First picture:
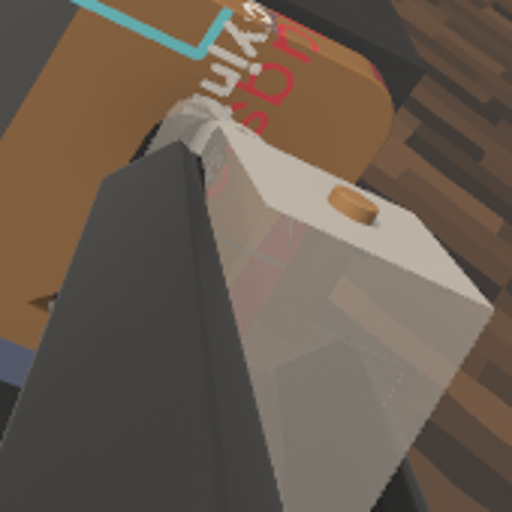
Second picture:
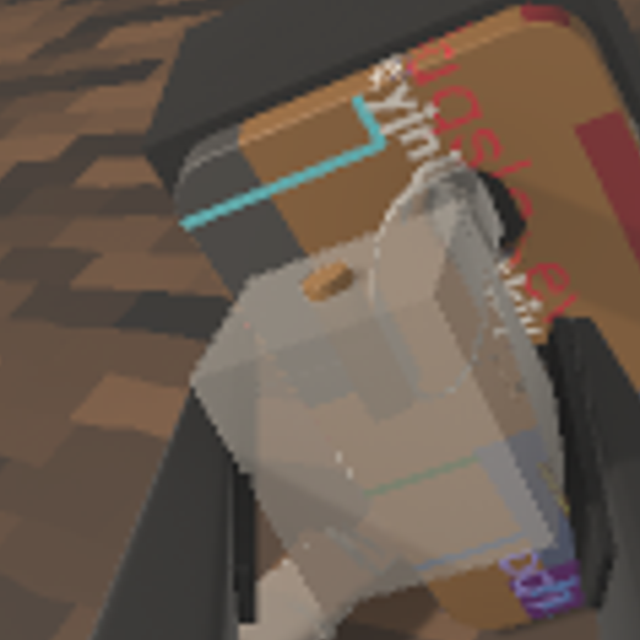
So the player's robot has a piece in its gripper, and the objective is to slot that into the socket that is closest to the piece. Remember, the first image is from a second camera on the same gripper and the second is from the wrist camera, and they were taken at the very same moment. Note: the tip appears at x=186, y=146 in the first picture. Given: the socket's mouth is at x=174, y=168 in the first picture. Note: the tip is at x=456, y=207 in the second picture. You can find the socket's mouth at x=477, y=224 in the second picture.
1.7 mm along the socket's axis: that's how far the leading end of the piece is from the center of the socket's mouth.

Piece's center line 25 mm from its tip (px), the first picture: x=221, y=215
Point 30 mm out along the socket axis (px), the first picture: x=196, y=299
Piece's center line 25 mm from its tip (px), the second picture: x=432, y=283
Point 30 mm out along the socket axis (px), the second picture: x=480, y=357
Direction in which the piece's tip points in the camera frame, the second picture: [0.21, -0.33, 0.92]
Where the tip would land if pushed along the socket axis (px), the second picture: x=456, y=200
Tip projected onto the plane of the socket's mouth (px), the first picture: x=185, y=139

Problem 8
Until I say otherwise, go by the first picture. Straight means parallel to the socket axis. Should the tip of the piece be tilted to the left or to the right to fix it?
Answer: The tip should be tilted to the right.

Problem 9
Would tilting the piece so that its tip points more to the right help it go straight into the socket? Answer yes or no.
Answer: yes

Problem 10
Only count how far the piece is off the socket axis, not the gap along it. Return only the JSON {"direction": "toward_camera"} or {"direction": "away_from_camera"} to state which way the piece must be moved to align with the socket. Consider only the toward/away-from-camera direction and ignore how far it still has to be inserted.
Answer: {"direction": "away_from_camera"}

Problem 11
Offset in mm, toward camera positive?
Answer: 4 mm

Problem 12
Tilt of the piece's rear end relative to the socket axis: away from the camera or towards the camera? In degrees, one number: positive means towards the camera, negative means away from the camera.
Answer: 10.6

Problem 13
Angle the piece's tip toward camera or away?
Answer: toward

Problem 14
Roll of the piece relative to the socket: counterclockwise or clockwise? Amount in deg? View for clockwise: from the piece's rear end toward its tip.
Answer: 0.2° counterclockwise

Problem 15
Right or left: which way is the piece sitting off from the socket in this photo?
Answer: right

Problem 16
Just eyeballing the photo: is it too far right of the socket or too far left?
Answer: It's too far right.

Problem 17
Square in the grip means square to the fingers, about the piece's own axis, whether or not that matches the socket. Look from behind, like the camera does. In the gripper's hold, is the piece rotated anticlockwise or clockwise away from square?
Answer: It's rotated anticlockwise by 25.2 degrees.

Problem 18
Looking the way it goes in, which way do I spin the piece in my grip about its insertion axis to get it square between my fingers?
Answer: Clockwise

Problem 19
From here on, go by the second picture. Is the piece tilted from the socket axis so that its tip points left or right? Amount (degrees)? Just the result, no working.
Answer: 6.6° right

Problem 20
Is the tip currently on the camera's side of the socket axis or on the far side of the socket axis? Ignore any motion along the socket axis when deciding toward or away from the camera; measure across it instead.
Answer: Camera's side
